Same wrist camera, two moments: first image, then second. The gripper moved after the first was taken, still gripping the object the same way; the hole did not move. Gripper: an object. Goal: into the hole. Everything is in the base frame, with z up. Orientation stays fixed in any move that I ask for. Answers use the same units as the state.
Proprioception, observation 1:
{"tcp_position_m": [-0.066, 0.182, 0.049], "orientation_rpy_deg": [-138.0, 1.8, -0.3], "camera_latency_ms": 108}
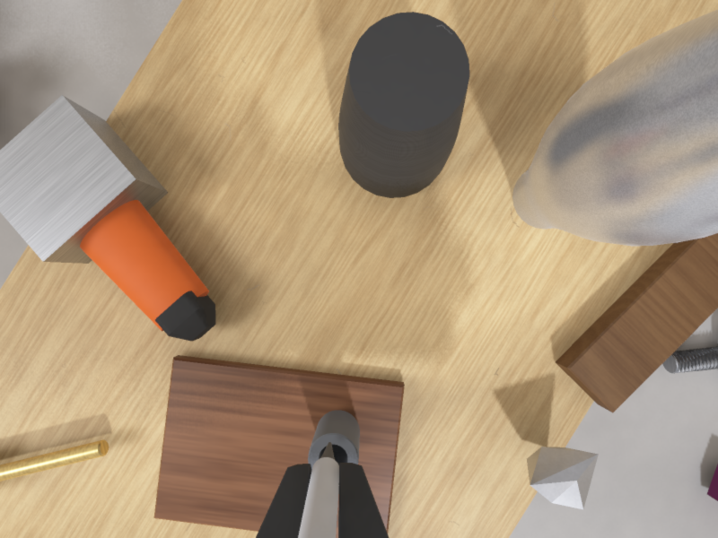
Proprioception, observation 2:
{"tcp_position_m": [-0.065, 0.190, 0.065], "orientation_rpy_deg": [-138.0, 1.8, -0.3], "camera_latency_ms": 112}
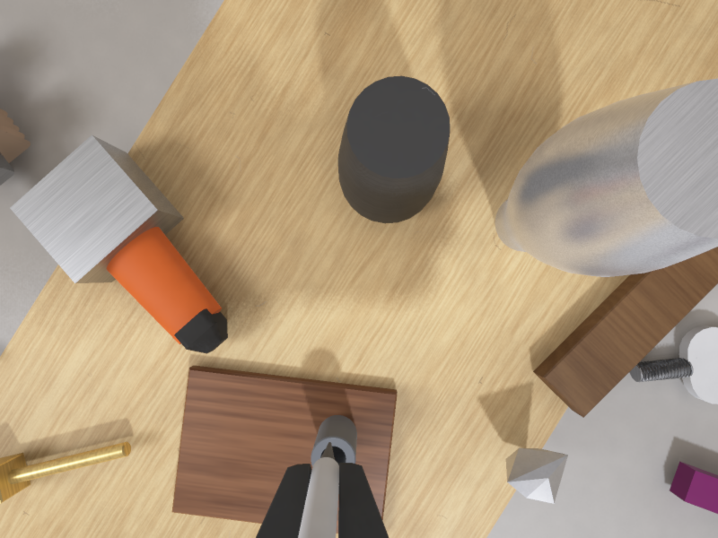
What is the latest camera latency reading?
112 ms
